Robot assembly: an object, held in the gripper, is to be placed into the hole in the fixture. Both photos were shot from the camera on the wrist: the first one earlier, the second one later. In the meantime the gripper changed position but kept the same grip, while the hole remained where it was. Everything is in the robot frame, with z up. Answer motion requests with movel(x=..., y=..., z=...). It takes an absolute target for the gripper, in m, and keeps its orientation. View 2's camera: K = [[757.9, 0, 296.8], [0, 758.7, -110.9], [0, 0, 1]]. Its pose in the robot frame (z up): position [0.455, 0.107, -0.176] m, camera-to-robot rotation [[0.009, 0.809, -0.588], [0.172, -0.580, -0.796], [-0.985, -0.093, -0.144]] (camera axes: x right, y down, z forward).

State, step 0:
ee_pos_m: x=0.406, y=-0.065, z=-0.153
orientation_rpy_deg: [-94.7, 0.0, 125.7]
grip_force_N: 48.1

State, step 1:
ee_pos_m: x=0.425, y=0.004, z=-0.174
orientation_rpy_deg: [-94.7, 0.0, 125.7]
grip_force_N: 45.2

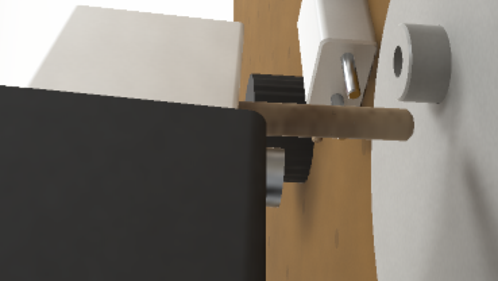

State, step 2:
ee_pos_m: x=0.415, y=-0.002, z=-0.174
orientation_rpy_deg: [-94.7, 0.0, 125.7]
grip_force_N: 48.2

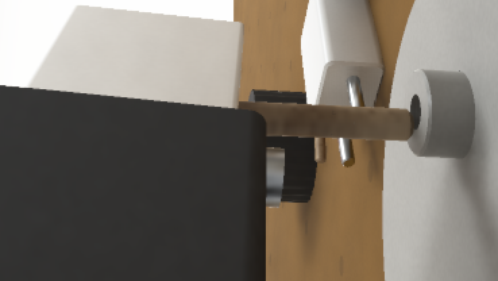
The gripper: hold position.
movel(x=0.415, y=-0.002, z=-0.174)
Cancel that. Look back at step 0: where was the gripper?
x=0.406, y=-0.065, z=-0.153
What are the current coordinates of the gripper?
x=0.415, y=-0.002, z=-0.174
